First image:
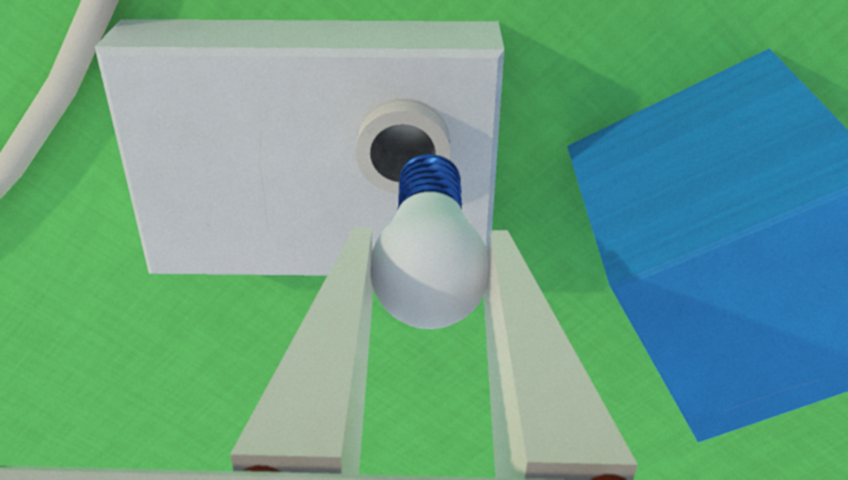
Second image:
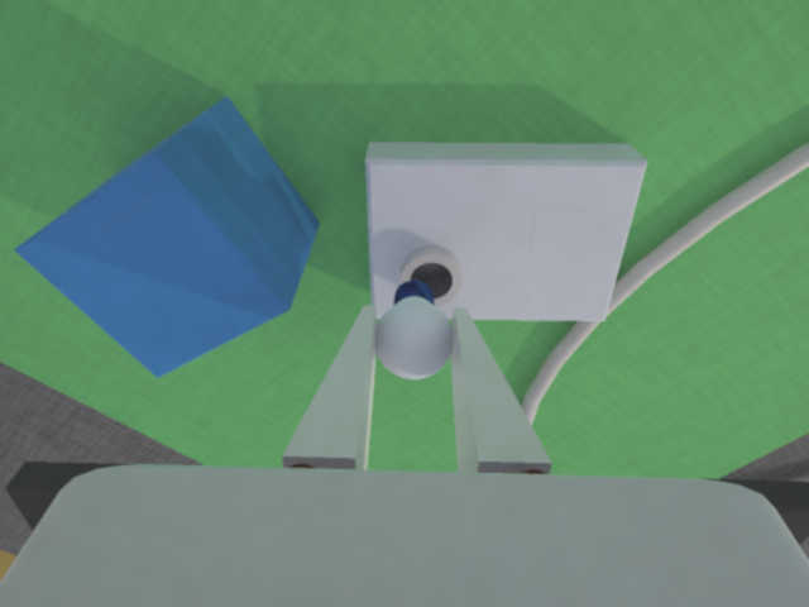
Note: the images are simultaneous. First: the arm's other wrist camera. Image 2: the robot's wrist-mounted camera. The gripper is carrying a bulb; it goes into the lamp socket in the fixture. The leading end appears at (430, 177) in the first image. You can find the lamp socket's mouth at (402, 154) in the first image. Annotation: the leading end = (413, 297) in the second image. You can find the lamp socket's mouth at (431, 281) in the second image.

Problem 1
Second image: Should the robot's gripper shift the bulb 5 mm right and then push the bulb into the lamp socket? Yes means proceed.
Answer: No. Tilt the bulb's tail end 7° away from the camera, pivoting on its leading end. Then make that move, and guide it straight in.
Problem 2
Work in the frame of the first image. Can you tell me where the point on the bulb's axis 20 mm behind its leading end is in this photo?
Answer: (429, 248)
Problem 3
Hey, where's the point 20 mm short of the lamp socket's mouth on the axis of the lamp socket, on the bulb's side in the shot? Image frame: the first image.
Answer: (399, 207)
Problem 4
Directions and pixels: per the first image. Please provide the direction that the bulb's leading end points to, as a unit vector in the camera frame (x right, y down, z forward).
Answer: [0.01, -0.67, 0.74]
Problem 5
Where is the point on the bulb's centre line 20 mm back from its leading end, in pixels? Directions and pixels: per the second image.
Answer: (413, 330)
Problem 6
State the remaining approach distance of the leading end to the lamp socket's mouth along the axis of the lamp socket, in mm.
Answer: 9 mm
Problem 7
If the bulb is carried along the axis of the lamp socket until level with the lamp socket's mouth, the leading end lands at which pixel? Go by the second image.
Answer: (413, 281)
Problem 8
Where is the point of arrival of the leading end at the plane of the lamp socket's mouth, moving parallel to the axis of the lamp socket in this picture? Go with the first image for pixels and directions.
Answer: (429, 154)
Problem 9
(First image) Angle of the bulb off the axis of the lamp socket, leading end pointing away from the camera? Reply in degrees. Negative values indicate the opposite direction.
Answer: -7
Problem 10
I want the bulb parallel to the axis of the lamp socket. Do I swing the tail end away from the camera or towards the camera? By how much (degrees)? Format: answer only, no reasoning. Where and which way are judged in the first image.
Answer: 7° towards
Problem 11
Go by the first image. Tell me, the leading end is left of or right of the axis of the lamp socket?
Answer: right
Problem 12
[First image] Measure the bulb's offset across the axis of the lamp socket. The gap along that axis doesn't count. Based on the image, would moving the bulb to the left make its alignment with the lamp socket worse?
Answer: No
